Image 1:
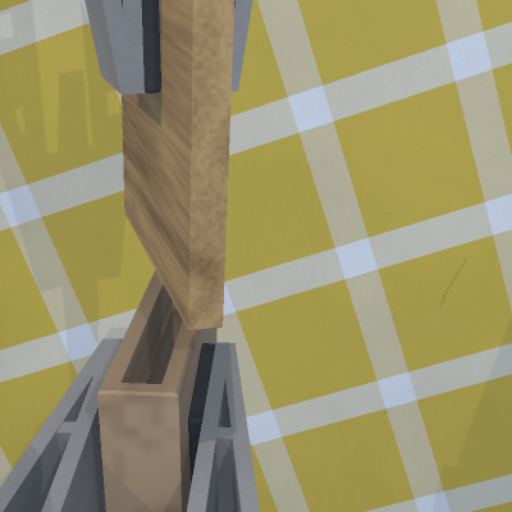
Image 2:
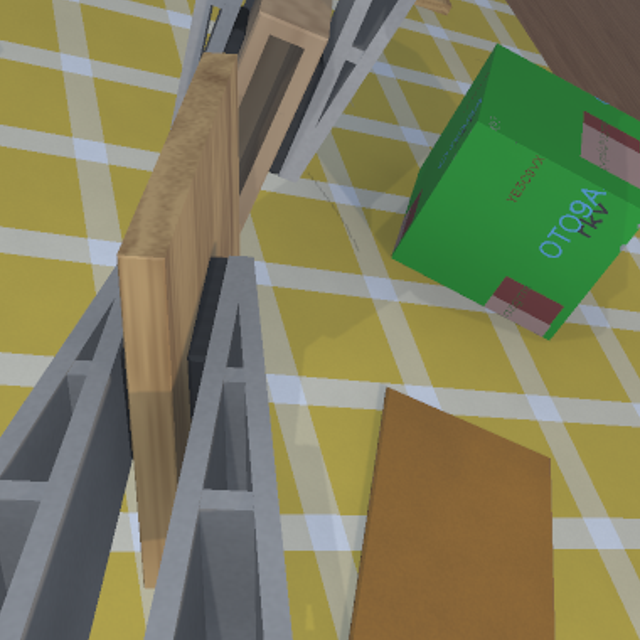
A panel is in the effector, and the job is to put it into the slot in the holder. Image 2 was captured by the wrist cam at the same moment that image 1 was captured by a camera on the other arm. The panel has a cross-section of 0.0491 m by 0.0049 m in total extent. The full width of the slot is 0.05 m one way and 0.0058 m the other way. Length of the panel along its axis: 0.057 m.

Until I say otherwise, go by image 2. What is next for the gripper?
Swing the panel's tail end 3° away from the camera, pivoting on its leading end. Turn it 21° clockwise, as seen from its tail end. Then push it straight in.
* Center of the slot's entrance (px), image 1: [167, 314]
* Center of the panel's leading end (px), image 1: [166, 263]
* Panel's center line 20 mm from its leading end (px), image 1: [166, 141]
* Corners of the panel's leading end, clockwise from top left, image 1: [124, 214], [150, 212], [222, 328], [188, 331]
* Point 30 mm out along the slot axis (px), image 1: [161, 134]
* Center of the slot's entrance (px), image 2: [231, 170]
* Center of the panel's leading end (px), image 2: [223, 200]
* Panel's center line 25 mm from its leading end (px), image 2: [198, 287]
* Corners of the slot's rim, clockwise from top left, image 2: [269, 34], [304, 48], [199, 287], [168, 276]
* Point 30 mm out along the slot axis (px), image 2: [207, 278]
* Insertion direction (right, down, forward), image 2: [0.02, -0.57, 0.82]
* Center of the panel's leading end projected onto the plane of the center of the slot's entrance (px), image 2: [230, 170]
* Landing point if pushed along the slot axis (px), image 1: [168, 314]
